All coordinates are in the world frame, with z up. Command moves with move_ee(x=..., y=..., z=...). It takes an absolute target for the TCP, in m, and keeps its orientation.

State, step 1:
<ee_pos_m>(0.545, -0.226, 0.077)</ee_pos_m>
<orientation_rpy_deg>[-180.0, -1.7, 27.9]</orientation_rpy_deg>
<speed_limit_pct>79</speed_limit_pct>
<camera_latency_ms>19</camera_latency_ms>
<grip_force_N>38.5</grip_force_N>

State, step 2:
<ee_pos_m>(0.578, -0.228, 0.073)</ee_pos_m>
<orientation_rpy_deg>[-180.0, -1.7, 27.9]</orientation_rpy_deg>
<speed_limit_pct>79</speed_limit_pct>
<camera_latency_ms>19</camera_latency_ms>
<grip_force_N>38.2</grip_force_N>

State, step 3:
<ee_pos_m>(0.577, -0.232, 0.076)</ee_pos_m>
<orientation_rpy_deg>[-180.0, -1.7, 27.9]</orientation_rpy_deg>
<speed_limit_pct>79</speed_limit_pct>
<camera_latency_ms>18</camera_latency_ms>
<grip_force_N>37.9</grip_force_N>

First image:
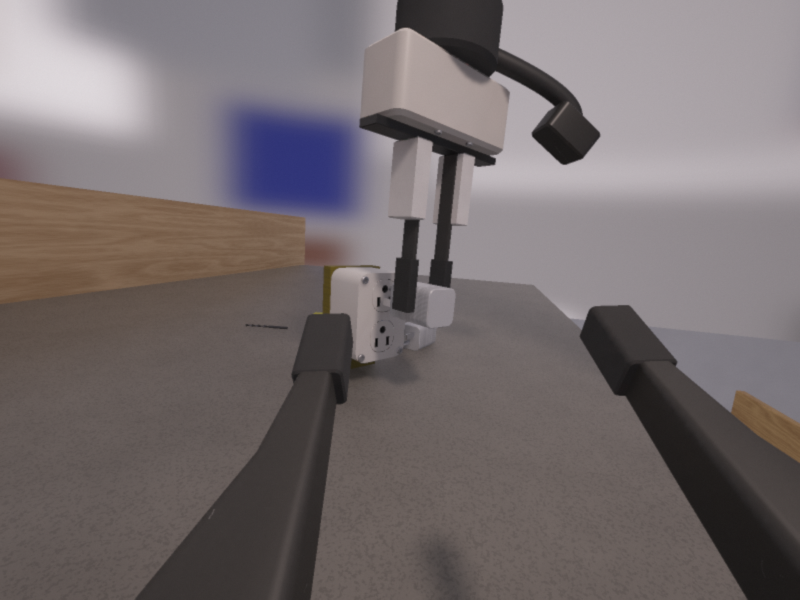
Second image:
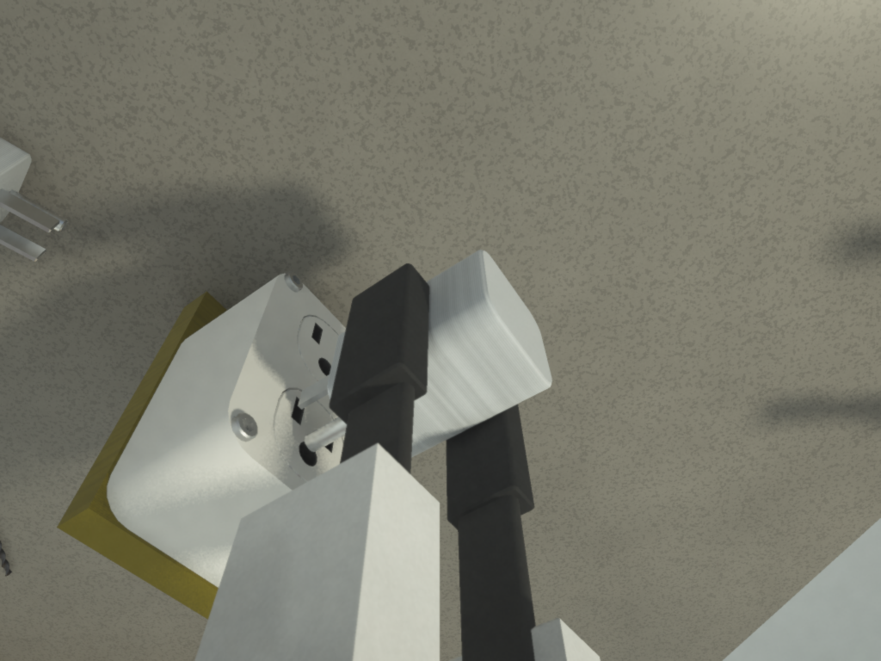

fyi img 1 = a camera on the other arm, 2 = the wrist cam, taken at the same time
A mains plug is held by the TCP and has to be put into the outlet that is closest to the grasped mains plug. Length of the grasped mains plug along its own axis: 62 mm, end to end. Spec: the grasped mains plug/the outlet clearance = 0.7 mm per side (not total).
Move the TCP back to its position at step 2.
move_ee(x=0.578, y=-0.228, z=0.073)
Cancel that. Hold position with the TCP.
move_ee(x=0.577, y=-0.232, z=0.076)
